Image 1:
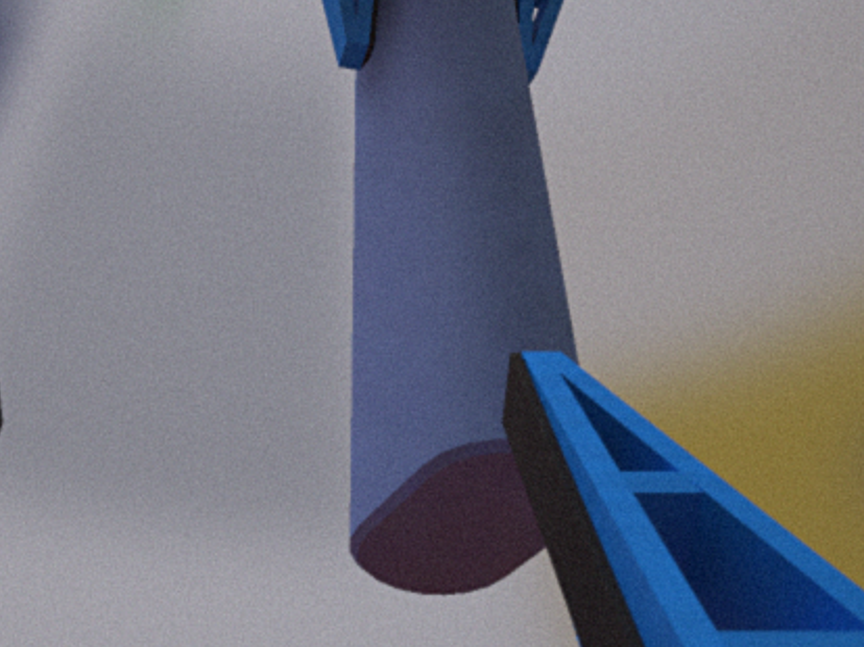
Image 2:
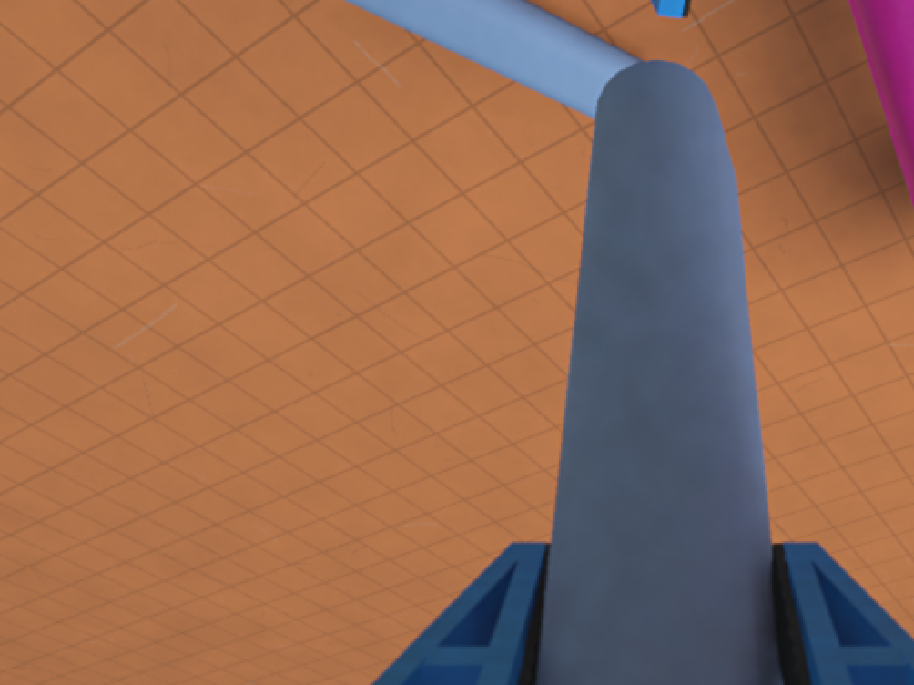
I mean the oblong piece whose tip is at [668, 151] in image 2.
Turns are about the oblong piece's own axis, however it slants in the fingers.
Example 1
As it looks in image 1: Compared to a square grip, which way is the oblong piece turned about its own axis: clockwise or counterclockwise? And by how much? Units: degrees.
17 degrees clockwise
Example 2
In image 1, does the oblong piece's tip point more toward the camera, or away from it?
Toward
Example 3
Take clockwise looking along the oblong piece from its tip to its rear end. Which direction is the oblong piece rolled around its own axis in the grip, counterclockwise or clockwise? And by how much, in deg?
17 degrees clockwise
